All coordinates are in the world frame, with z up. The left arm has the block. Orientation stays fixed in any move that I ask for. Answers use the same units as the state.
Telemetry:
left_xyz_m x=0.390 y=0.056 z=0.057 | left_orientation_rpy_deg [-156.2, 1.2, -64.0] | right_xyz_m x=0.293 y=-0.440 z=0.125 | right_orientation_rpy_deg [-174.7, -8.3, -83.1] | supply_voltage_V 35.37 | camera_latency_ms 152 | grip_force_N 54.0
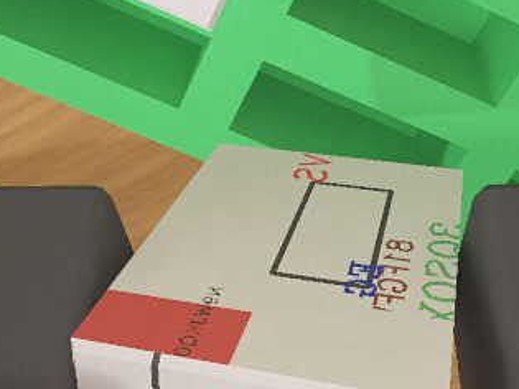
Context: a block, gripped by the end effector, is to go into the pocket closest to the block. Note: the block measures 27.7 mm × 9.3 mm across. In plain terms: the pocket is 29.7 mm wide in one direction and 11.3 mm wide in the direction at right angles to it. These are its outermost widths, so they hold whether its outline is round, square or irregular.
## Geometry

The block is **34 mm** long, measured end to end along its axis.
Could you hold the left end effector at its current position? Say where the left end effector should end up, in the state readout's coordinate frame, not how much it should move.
x=0.390 y=0.056 z=0.057
